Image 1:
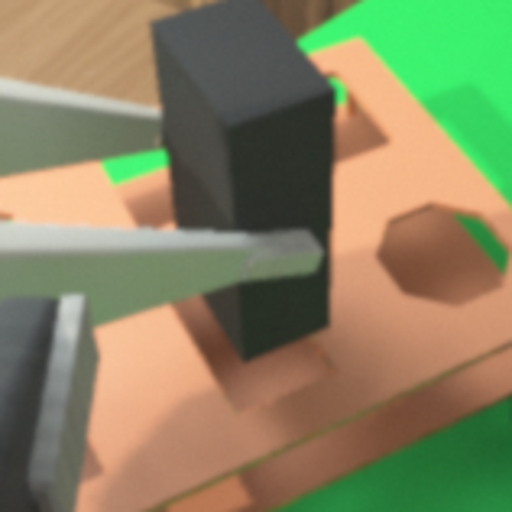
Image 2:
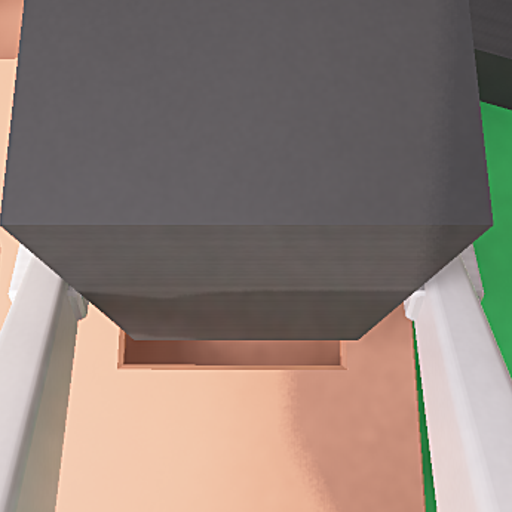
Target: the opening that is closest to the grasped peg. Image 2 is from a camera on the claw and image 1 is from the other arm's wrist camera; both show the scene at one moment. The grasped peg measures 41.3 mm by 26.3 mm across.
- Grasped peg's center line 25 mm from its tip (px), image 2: [246, 238]
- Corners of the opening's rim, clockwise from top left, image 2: [129, 220], [336, 221], [342, 365], [122, 364]
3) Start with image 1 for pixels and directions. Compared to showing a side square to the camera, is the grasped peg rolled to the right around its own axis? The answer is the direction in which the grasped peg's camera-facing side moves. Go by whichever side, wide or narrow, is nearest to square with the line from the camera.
Yes
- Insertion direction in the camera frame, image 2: [-0.03, 0.34, 0.94]
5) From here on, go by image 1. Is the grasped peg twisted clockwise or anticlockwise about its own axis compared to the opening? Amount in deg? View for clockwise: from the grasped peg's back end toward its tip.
0°
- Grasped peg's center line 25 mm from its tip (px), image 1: [249, 232]
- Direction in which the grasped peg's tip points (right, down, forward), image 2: [0.00, 0.34, 0.94]
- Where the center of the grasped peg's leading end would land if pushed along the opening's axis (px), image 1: [254, 338]
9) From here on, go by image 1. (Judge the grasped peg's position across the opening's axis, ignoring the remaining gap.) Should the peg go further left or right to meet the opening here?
left
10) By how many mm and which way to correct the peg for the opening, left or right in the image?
1 mm left
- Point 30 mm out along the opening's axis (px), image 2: [235, 261]
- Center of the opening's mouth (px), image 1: [250, 333]
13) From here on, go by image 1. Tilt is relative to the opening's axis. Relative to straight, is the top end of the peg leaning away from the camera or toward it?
It leans 2 degrees away from the camera.
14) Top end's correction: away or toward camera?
toward
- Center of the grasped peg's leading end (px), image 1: [252, 293]
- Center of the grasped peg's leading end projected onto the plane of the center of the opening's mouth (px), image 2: [243, 289]
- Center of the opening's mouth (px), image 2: [233, 290]
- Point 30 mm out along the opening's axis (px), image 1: [247, 268]
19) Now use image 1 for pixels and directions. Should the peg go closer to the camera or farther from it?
Farther
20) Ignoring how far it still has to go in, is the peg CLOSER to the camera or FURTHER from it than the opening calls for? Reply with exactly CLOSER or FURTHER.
CLOSER
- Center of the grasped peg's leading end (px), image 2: [246, 269]
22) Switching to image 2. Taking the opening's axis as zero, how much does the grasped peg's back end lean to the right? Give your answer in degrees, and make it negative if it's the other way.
-2
